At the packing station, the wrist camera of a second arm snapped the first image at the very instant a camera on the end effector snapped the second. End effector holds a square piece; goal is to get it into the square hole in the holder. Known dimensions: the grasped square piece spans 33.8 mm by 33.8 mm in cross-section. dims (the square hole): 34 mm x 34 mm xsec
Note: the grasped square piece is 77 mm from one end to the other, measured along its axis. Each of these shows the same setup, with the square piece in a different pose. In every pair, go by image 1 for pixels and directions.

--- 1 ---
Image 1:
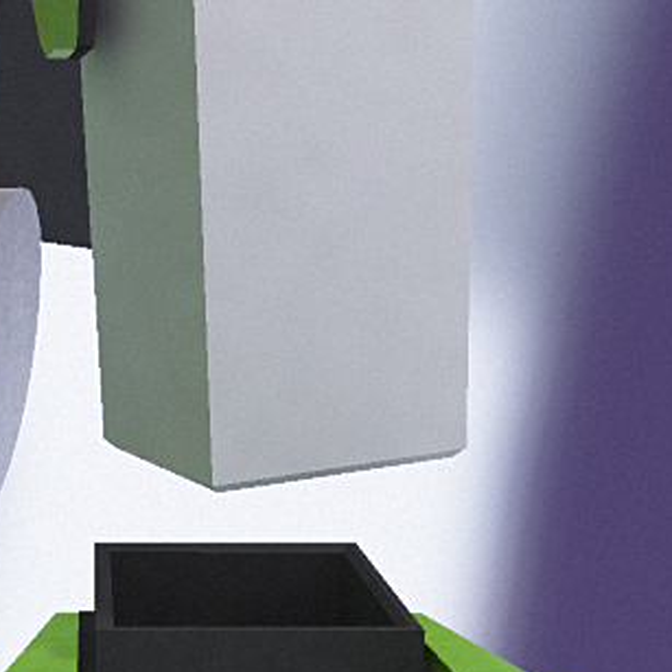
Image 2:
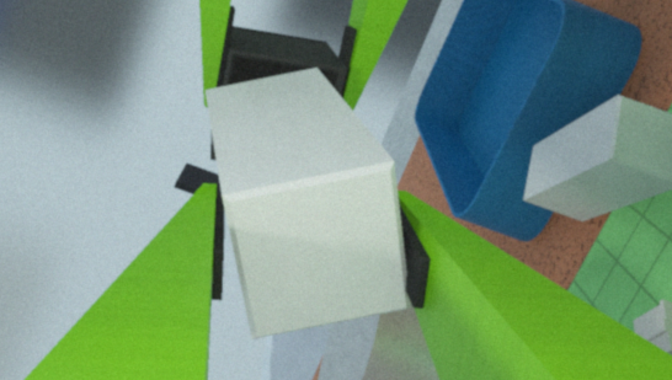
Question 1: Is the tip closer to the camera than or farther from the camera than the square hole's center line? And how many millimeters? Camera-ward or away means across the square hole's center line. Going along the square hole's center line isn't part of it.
0.6 mm farther
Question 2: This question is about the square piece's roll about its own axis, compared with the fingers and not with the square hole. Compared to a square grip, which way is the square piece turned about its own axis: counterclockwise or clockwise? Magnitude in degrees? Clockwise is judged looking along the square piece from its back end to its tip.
12.6° counterclockwise
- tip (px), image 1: (273, 452)

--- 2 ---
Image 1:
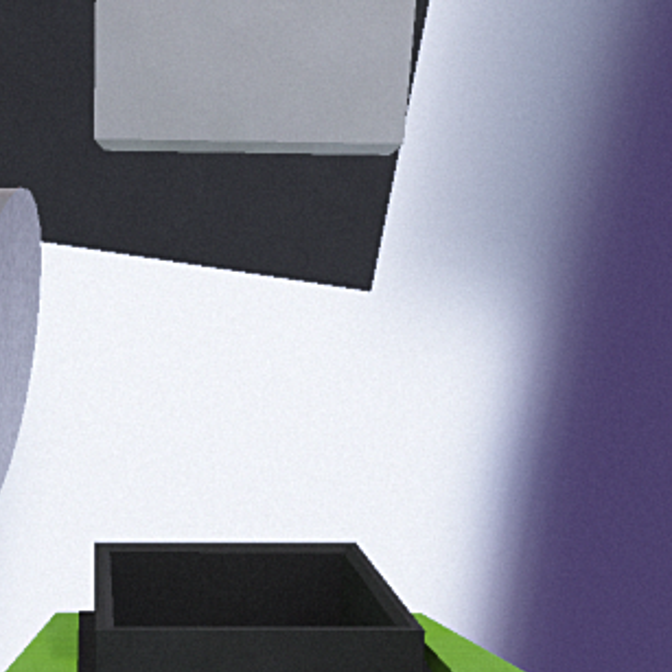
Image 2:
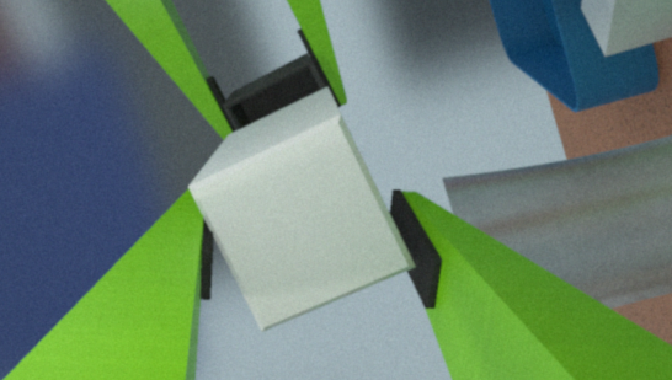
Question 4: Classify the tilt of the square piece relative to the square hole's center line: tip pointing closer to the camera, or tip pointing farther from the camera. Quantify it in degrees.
2.3° farther
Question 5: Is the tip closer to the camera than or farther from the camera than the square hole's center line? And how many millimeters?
2.7 mm farther
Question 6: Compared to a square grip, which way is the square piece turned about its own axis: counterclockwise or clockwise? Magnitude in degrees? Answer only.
28.9° counterclockwise
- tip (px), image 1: (233, 152)

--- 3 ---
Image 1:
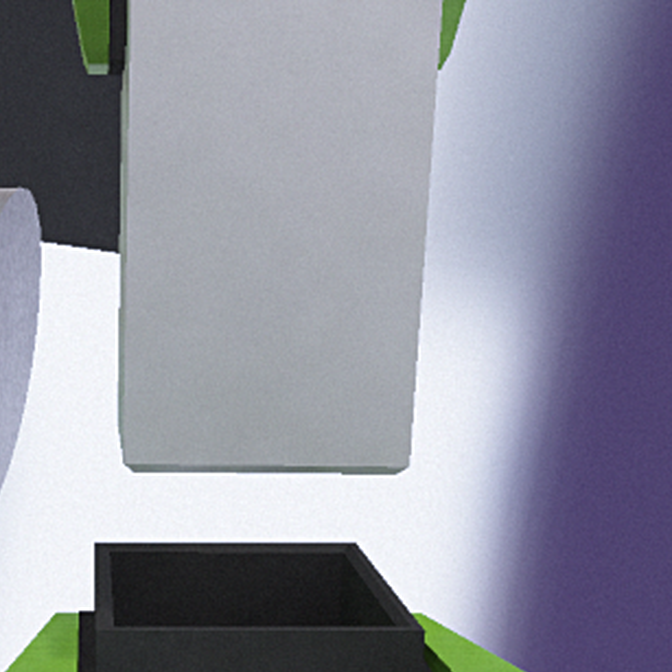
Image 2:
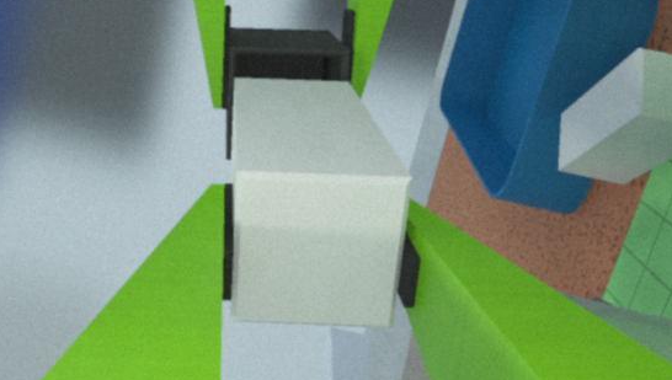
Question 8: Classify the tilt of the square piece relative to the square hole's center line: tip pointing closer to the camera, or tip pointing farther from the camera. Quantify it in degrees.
1.9° closer
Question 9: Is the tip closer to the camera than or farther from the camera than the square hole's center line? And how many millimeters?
4.0 mm farther
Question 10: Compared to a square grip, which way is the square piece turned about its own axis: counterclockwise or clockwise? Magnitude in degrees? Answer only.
0.0°
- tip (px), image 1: (248, 451)

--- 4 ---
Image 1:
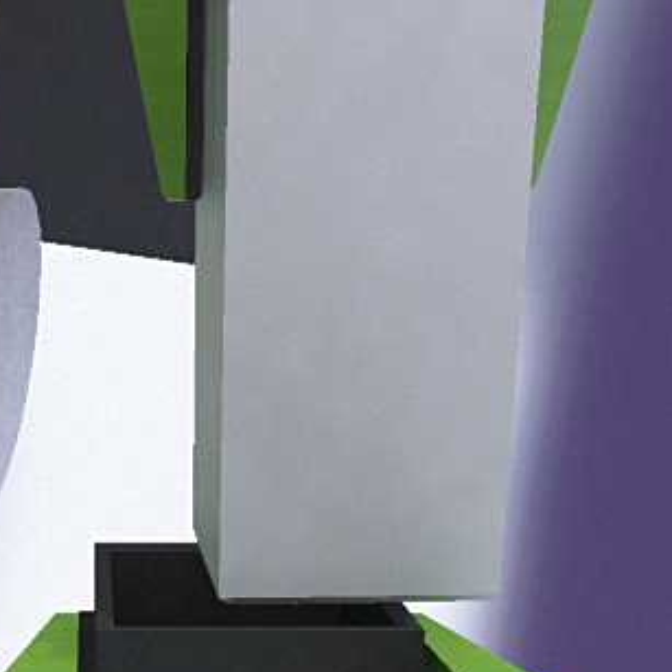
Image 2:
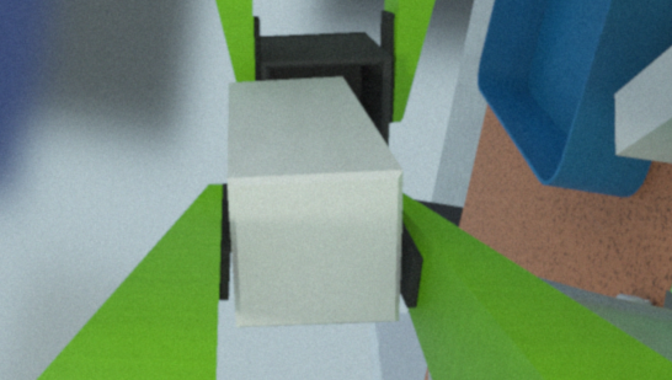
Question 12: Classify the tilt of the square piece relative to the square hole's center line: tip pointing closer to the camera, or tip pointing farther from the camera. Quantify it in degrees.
0.4° closer
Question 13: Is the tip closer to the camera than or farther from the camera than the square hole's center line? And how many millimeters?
4.7 mm farther
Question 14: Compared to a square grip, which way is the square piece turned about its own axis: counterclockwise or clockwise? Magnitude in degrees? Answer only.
5.2° counterclockwise
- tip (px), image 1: (330, 566)

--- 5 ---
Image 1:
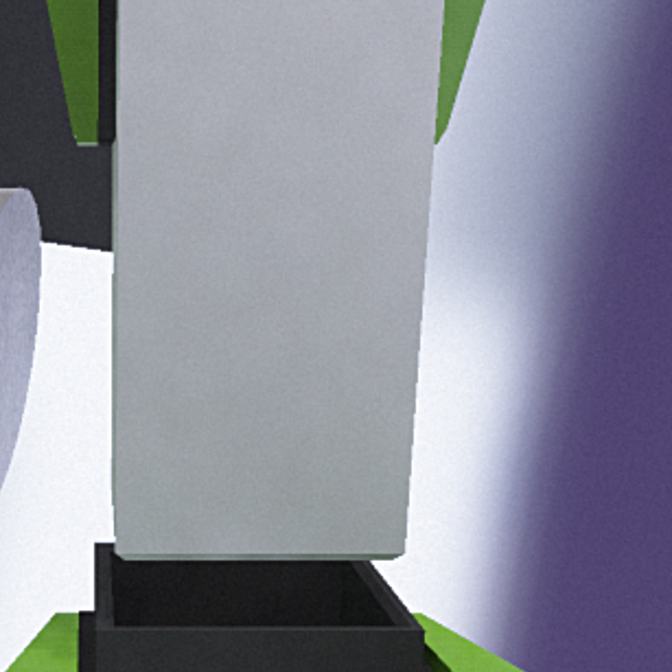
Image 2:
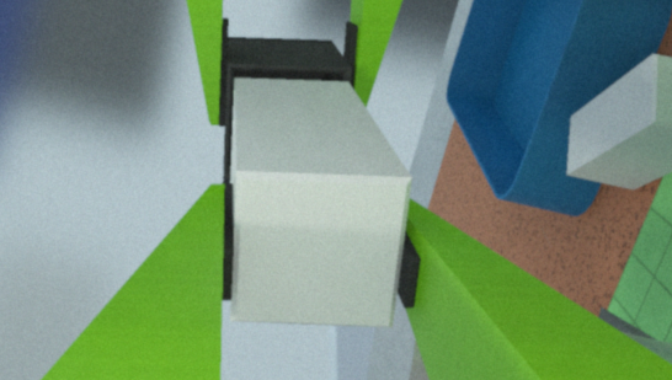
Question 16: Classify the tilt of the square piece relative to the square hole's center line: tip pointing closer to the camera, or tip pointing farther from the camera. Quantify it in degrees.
0.0°
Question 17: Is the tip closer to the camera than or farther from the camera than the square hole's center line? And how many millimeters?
0.0 mm
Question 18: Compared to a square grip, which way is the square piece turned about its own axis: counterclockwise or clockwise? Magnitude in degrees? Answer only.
0.0°
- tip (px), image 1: (242, 526)

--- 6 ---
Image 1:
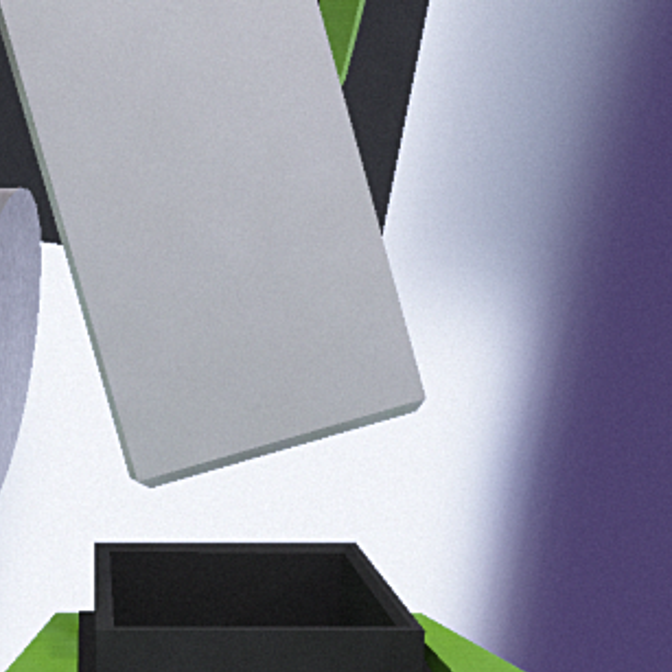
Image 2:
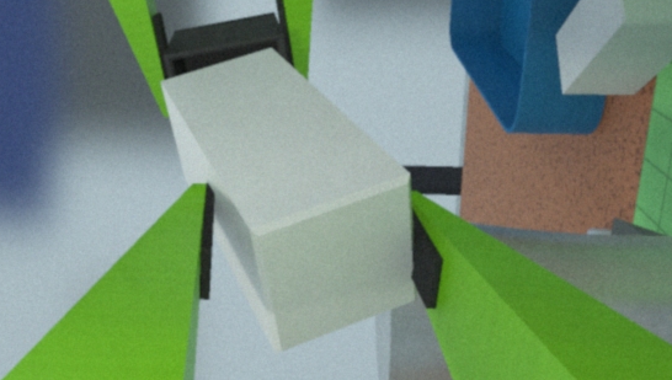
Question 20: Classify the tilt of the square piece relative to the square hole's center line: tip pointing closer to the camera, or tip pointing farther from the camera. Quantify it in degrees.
9.7° closer
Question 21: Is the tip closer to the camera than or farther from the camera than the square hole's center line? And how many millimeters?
1.5 mm closer
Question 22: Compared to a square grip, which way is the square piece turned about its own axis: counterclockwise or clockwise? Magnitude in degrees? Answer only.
12.8° counterclockwise
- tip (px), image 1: (264, 451)
